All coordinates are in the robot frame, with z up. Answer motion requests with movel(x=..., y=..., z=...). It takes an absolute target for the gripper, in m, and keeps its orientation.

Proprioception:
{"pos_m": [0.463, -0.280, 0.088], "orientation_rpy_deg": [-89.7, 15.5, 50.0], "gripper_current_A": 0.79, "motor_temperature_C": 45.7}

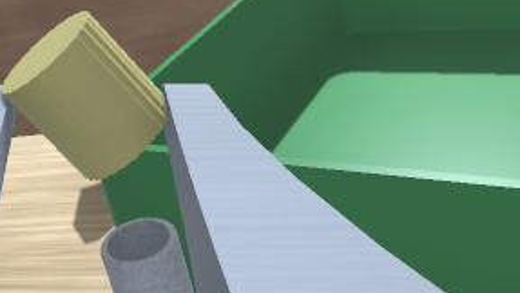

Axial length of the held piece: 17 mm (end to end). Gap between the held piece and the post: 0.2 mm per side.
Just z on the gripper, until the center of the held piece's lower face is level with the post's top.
movel(x=0.463, y=-0.280, z=0.074)
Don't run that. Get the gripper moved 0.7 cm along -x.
movel(x=0.456, y=-0.280, z=0.088)
